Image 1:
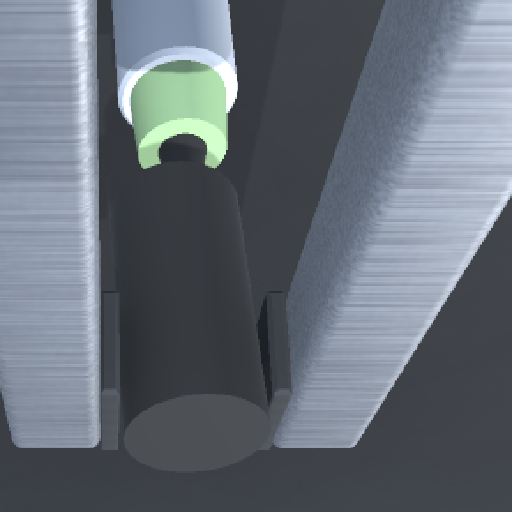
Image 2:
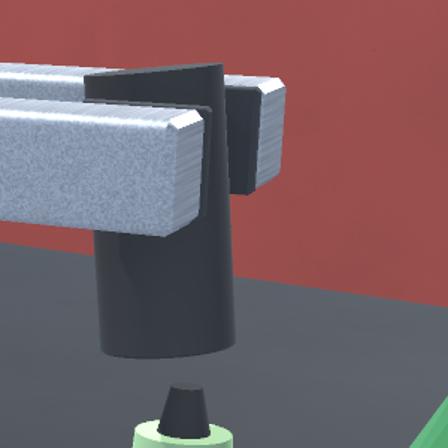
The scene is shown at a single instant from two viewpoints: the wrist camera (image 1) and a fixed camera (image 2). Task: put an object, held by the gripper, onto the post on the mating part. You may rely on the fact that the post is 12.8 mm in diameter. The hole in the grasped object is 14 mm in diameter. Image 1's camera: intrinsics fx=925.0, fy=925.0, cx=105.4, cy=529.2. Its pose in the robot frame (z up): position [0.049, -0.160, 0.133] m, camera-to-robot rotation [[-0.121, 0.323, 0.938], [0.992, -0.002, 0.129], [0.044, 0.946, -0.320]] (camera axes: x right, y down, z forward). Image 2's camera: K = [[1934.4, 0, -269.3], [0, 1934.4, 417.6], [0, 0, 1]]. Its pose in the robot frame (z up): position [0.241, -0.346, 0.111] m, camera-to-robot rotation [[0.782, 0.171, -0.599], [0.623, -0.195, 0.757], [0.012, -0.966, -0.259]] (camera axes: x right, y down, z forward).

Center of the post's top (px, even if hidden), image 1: (185, 187)
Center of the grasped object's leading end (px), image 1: (173, 210)
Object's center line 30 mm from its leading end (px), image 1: (194, 414)
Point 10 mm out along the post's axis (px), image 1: (191, 254)
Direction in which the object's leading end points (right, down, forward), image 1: [-0.05, -0.90, 0.44]
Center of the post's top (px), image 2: (187, 386)
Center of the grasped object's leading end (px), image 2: (167, 346)
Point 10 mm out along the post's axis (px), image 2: (193, 304)
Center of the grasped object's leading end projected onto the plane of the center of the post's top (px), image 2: (164, 387)
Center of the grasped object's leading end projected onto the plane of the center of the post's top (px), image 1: (170, 177)
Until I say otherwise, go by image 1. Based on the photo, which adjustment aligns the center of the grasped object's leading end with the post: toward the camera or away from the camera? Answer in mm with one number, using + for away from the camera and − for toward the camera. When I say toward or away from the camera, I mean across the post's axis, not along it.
2.3
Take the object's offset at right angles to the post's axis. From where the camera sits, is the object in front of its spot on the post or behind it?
in front
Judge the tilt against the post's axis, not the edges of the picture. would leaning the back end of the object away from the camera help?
yes
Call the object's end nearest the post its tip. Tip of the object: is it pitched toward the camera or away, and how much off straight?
Away, 7.3°
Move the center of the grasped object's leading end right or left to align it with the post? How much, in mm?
Right, 1.7 mm
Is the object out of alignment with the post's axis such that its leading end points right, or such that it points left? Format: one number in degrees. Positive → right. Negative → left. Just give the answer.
-1.0
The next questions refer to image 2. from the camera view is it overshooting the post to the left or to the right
to the left
